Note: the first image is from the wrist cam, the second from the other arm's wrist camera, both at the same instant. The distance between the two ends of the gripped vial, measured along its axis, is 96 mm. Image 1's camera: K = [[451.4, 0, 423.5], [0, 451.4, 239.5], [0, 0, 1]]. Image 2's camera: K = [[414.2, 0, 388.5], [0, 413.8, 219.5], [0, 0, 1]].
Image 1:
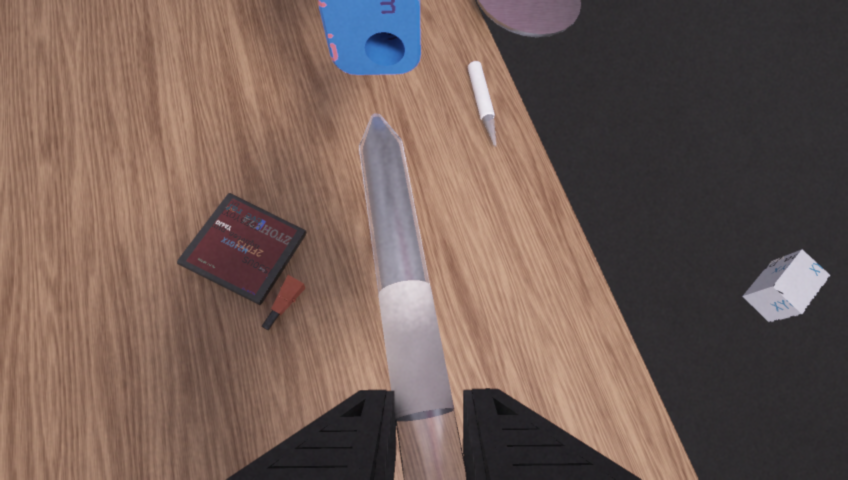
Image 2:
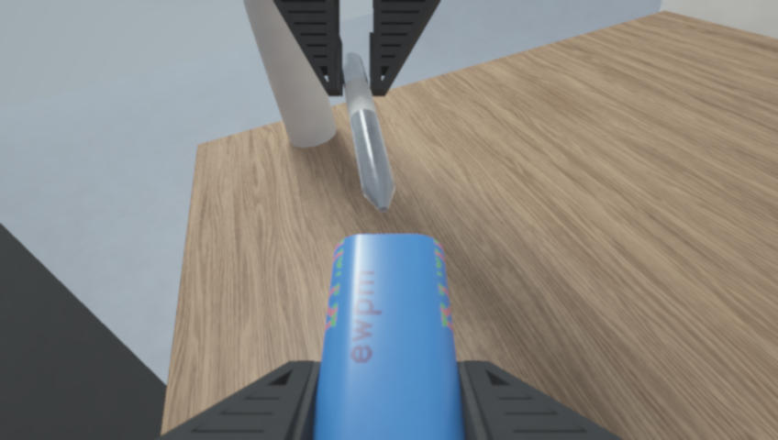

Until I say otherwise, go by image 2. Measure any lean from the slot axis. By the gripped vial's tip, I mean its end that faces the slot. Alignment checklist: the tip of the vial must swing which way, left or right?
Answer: left

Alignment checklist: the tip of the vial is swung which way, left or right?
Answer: right

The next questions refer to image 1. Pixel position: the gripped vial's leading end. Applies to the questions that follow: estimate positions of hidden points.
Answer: (376, 117)

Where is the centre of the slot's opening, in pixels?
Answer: (384, 49)

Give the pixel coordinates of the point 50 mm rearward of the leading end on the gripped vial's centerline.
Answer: (406, 299)

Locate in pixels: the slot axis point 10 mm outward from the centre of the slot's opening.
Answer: (383, 74)

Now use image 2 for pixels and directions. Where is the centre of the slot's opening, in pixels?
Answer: (377, 281)

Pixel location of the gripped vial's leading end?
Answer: (383, 210)

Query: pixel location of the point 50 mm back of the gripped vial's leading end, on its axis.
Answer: (363, 119)

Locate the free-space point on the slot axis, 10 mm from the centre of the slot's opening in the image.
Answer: (378, 252)

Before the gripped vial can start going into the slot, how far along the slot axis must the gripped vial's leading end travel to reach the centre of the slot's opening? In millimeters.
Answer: 25.9 mm

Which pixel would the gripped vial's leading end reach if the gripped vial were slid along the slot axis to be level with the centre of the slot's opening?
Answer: (382, 280)

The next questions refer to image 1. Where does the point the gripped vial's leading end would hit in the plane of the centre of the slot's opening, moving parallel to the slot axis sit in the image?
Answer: (379, 47)
